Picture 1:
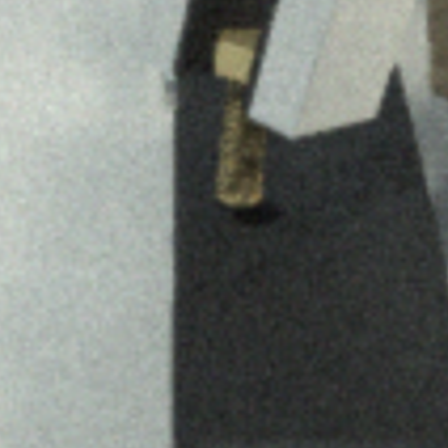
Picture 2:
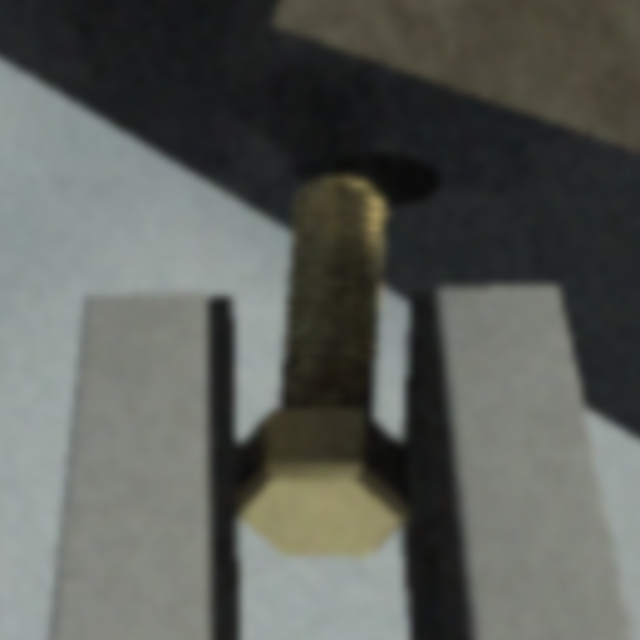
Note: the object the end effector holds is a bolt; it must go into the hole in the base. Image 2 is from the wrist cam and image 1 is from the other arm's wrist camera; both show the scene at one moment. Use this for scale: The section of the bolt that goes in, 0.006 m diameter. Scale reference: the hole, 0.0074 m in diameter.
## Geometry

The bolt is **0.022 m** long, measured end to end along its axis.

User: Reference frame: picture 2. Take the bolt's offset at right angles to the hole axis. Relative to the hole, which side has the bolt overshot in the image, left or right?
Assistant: Left
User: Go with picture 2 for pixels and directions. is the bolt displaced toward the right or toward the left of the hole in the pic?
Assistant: toward the left
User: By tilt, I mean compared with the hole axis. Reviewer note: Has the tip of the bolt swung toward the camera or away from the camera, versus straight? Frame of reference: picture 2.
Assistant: The tip has swung 10° away from the camera.
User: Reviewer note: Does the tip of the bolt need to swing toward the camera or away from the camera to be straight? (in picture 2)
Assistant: The tip needs to swing 10° toward the camera.
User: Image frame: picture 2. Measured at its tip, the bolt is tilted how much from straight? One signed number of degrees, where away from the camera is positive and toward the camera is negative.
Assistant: +10°
